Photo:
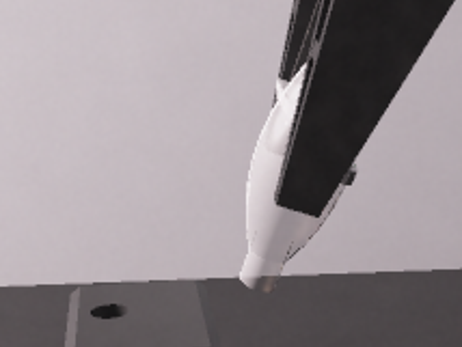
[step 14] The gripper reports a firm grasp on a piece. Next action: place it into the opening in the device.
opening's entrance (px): [109, 311]
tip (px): [256, 283]
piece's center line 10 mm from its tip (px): [275, 232]
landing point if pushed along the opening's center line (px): [256, 300]
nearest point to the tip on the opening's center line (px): [108, 293]
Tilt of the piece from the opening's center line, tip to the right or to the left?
left
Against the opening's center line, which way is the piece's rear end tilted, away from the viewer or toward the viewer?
toward
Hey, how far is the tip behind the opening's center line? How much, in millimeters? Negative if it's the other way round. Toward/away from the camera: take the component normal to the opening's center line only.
+2
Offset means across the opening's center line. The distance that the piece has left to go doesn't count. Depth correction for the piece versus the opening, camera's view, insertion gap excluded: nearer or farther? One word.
nearer
